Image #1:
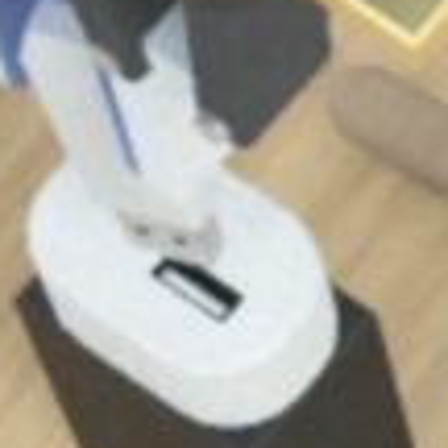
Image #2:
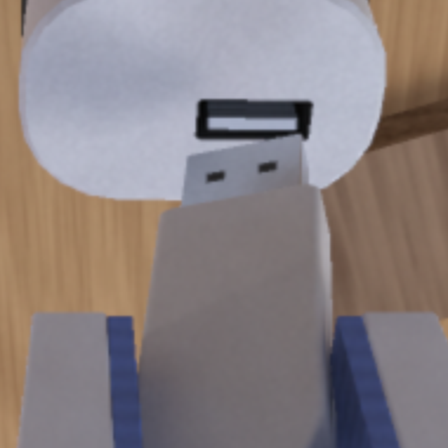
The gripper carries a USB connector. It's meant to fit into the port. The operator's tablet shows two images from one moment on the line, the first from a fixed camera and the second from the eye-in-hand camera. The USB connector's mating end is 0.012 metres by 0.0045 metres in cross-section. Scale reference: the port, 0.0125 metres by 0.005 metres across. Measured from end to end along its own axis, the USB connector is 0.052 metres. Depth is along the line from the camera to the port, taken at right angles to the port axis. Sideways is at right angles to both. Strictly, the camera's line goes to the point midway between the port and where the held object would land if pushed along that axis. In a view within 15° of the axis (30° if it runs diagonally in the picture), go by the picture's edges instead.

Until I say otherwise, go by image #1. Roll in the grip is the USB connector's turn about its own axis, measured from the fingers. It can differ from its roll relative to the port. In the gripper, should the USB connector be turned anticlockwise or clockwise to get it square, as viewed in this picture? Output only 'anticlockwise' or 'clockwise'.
clockwise
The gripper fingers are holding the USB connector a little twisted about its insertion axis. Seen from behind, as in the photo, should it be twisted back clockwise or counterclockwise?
Clockwise
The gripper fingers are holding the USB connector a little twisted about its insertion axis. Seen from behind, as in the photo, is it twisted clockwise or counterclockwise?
Counterclockwise
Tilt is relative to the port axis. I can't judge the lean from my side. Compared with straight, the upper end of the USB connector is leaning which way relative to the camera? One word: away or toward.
away
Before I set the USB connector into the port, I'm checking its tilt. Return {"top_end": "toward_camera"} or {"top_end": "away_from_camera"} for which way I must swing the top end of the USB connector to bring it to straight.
{"top_end": "toward_camera"}
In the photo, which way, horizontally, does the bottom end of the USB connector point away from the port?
Right
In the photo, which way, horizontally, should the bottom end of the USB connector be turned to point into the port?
Left
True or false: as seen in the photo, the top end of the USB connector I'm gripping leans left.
True
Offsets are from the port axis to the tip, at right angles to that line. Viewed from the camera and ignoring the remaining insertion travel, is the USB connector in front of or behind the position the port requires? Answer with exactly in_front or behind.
behind
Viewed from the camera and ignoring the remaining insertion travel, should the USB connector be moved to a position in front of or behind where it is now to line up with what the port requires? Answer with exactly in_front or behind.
in_front
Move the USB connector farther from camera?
No
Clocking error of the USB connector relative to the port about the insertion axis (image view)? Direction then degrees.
CCW 16.9 deg
